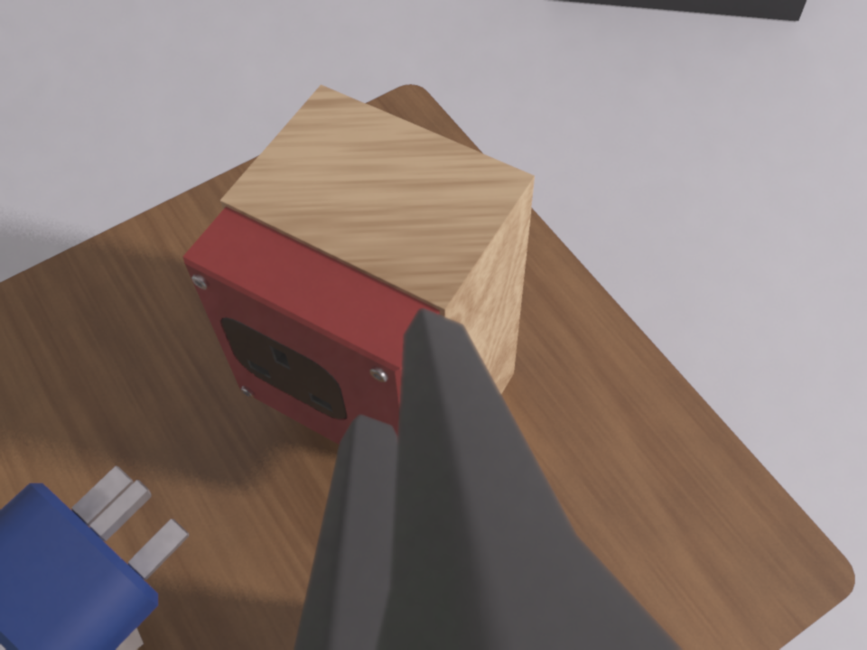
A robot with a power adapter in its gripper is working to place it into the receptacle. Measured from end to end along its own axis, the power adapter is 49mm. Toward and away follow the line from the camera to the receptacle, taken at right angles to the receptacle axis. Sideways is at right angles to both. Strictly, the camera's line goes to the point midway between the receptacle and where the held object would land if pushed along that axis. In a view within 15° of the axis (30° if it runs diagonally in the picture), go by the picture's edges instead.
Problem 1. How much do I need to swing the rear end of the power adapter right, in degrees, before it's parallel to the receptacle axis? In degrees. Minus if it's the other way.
+9

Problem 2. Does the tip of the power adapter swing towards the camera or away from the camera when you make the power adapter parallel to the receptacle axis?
Away

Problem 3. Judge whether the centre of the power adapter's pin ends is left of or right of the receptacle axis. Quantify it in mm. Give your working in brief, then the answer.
Tip at (149,493), receptacle at (284,370)
Gap along the axis ≈ 47.3 mm
Pushed straight in, it lands at (251,359)
Its miss has a component of 32.9 px left
Scale that way ≈ 3.48 px/mm
Offset = 32.9 / 3.48 = 9.5 mm
Final answer: Left, 9.5 mm

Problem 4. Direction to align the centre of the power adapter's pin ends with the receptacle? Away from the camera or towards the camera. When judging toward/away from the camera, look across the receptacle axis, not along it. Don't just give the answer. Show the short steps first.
Tip at (149,493), receptacle at (284,370)
Gap along the axis ≈ 47.3 mm
Pushed straight in, it lands at (251,359)
Its miss has a component of 11.0 px away from the camera
Scale that way ≈ 1.06 px/mm
Offset = 11.0 / 1.06 = 10.4 mm
Final answer: Towards

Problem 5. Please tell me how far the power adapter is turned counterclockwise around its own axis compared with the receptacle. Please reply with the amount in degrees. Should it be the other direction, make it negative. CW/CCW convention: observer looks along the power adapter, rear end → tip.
-13

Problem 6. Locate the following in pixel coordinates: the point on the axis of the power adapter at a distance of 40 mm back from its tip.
(31,608)

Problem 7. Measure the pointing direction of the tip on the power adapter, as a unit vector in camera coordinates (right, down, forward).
[0.64, -0.67, 0.38]

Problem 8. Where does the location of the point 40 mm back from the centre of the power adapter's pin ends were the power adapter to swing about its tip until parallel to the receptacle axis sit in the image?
(49,623)

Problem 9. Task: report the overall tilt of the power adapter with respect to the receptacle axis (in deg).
10 degrees
